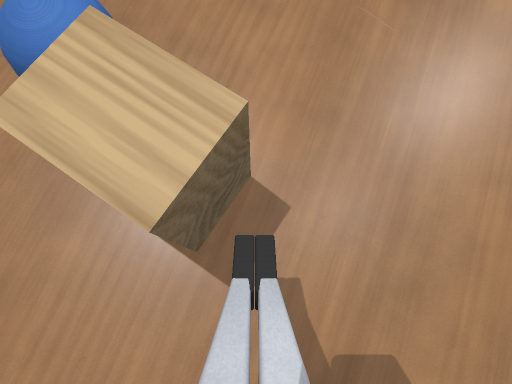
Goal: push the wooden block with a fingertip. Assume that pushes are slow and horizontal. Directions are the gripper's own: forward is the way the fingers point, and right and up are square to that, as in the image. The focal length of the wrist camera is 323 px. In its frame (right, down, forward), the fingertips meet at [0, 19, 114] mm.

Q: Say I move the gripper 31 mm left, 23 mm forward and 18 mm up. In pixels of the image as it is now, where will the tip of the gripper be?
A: [171, 165]

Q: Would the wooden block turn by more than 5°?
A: No.

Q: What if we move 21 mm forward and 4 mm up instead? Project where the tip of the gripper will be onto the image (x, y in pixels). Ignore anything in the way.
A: [255, 198]

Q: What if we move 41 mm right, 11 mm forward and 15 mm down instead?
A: [355, 252]

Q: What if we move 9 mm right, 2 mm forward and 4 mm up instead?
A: [279, 233]

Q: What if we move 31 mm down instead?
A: [254, 298]
